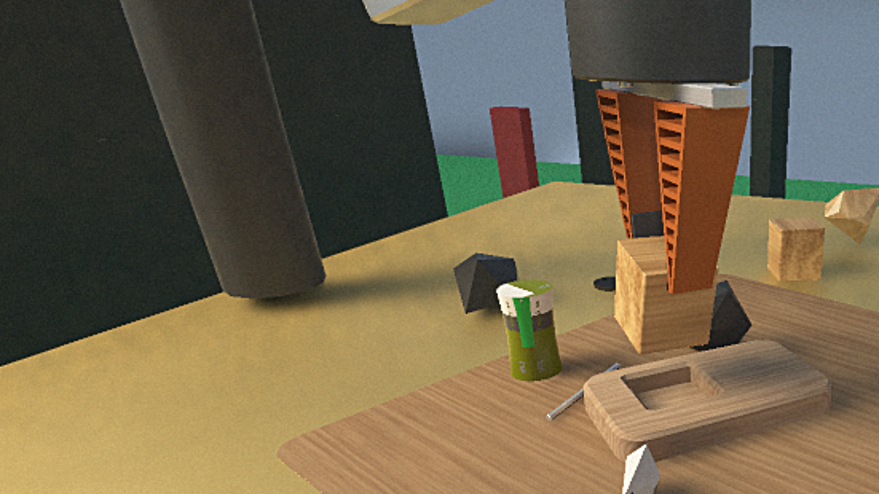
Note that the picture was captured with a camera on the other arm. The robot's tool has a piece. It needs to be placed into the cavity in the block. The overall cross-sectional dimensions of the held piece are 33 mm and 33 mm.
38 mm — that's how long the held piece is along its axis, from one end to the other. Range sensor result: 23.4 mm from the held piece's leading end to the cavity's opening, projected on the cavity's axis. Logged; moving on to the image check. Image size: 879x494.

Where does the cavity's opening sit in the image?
(671, 384)
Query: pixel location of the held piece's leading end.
(661, 329)
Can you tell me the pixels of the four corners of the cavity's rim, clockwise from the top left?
(623, 376), (689, 362), (721, 391), (650, 408)
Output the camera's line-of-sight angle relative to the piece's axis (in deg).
58°
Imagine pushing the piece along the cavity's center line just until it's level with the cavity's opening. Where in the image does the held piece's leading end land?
(663, 375)
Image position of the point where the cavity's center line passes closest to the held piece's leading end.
(669, 337)
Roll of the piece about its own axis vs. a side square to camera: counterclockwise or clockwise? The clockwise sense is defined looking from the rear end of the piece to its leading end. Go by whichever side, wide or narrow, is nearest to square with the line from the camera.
counterclockwise
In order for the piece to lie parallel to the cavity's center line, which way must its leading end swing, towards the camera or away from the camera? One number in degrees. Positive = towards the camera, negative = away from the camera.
10
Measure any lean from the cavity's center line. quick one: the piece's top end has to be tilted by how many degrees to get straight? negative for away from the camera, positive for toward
-10°
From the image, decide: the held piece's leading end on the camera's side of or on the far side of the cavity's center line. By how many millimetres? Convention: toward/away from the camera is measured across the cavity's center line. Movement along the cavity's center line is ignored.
far side, 8.9 mm
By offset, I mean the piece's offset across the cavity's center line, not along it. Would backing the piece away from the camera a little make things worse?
Yes
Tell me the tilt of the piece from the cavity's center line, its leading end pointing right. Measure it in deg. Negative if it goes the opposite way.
-7
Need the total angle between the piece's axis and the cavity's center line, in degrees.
12°
